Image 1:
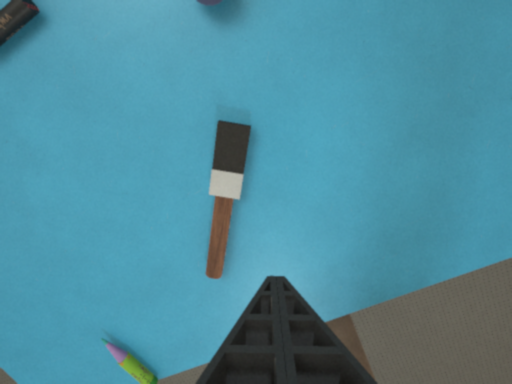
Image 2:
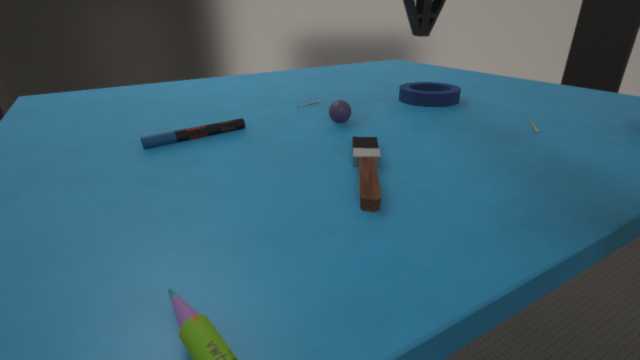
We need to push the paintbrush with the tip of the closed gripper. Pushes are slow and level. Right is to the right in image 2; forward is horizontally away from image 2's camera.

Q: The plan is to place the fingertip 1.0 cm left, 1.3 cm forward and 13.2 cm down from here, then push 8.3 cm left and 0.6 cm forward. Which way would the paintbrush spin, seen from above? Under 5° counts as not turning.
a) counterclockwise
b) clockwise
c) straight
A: a
